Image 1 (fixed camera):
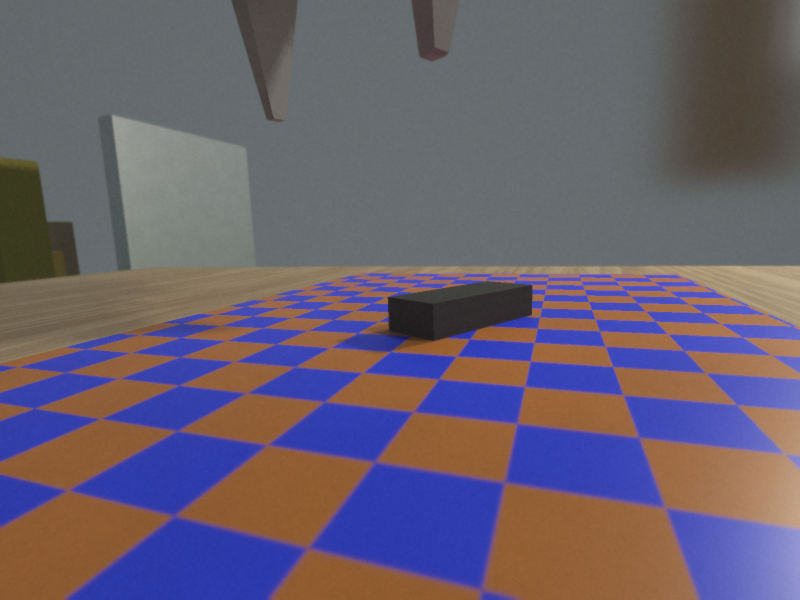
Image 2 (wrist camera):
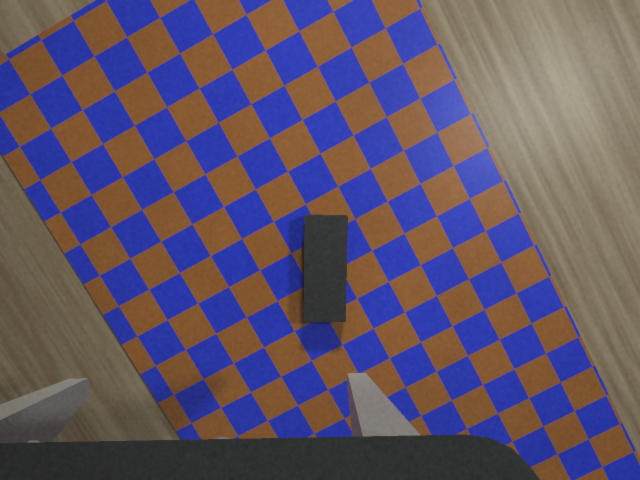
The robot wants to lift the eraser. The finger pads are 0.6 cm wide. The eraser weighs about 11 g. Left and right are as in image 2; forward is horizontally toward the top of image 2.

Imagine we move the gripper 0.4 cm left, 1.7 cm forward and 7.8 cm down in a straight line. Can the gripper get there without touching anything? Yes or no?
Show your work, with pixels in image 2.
Path of the gripper's tip: [218, 383] to [246, 280]
Height above the table: 8.3 cm to 0.5 cm
After 7.4 cm, a finger hits the eraser at [330, 279].
Answer: No
